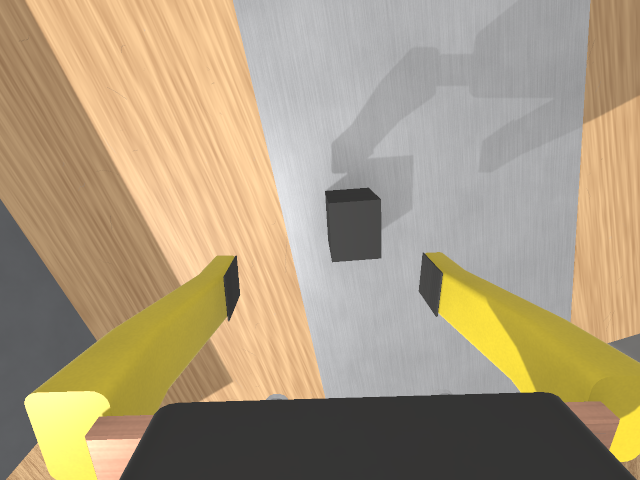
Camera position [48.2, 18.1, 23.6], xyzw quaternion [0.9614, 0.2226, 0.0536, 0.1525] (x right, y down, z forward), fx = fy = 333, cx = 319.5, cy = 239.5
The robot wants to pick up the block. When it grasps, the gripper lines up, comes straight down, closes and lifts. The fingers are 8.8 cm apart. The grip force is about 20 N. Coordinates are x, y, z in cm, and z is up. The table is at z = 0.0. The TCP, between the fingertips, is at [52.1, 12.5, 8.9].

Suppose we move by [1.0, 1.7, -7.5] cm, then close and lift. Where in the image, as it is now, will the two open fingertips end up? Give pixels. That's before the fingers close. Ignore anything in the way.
[283, 215] and [411, 213]

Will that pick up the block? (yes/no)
yes

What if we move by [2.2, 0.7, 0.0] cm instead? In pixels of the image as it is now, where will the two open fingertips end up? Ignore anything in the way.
[285, 281] and [464, 277]

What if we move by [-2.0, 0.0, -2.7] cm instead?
[213, 240] and [374, 238]

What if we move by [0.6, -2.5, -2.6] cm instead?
[240, 296] and [391, 293]

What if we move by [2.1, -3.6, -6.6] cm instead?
[265, 290] and [388, 288]

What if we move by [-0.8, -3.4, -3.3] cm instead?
[214, 293] and [361, 291]

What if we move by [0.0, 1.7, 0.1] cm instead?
[252, 246] and [440, 243]

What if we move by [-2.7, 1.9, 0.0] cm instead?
[198, 217] and [392, 214]

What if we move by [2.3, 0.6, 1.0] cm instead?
[287, 293] and [476, 290]
